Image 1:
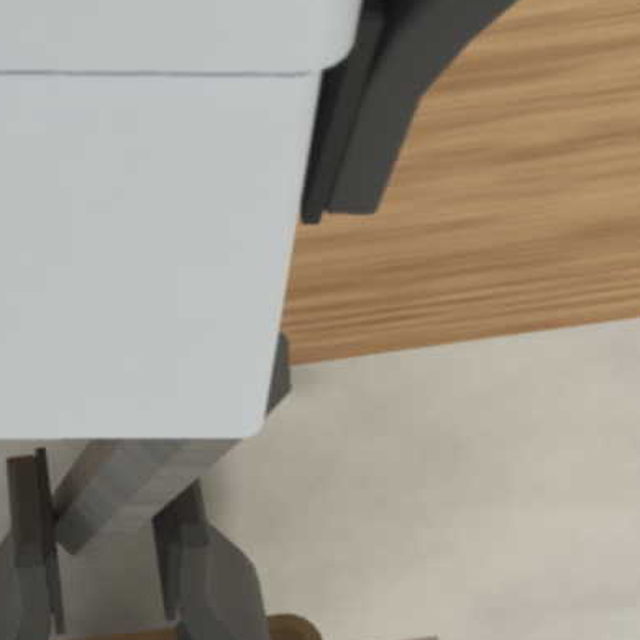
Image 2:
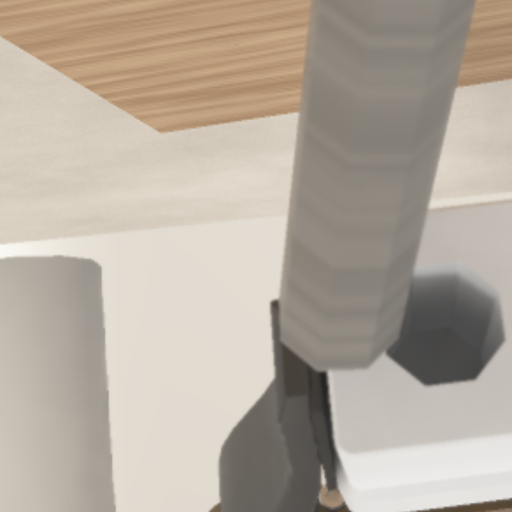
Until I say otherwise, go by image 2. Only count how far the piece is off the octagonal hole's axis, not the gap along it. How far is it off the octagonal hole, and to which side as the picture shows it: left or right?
11 mm to the left
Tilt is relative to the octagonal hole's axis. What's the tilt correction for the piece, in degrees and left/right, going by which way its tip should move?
6° right
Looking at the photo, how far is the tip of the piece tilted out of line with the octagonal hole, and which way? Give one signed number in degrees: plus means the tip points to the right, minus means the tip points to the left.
-6°
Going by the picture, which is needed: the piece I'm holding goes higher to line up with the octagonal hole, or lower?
higher
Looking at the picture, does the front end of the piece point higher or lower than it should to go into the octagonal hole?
lower
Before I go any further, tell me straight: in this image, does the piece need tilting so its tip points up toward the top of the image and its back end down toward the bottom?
Yes
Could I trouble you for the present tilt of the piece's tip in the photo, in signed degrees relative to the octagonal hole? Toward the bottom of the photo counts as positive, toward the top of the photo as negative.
+20°
